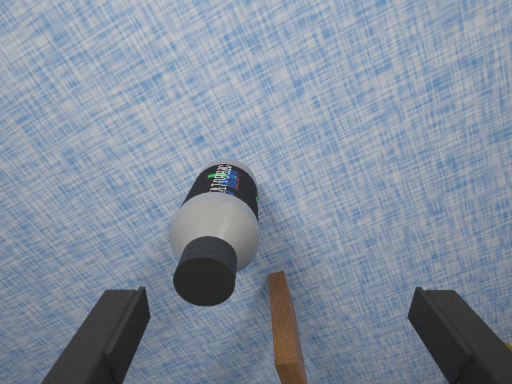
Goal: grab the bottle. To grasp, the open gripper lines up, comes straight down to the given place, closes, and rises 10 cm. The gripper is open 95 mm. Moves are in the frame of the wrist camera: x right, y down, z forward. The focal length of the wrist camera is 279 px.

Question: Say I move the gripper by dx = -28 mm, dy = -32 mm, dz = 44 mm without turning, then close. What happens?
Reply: It slips out as the fingers close.

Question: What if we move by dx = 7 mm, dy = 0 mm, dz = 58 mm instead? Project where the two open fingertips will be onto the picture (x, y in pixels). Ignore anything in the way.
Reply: (200, 261) and (367, 261)

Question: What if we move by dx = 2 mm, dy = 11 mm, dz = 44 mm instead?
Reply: (185, 290) and (368, 290)

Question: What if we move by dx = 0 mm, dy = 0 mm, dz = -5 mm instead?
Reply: (143, 307) and (419, 307)
